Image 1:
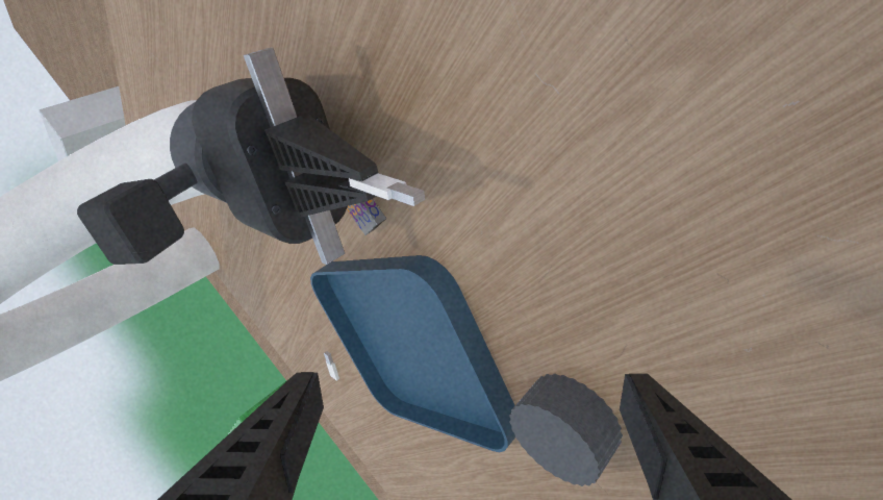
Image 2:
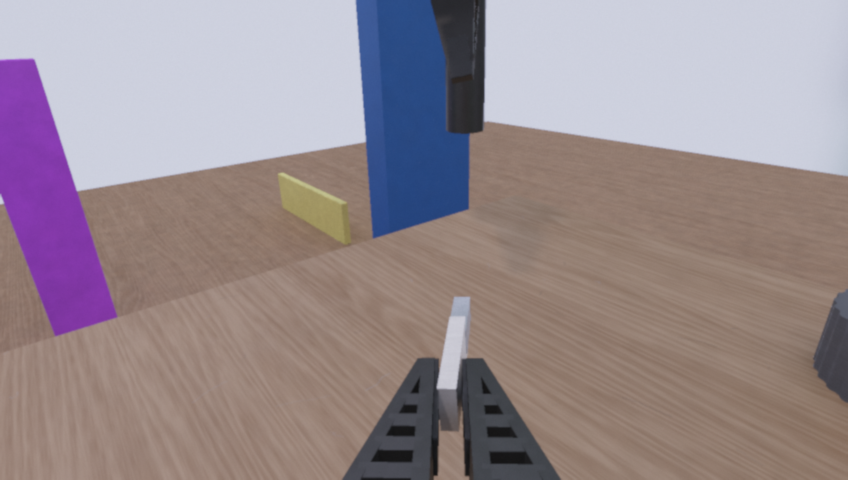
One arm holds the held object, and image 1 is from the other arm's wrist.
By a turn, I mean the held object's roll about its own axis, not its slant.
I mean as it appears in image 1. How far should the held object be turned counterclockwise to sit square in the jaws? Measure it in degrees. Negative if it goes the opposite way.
3.1
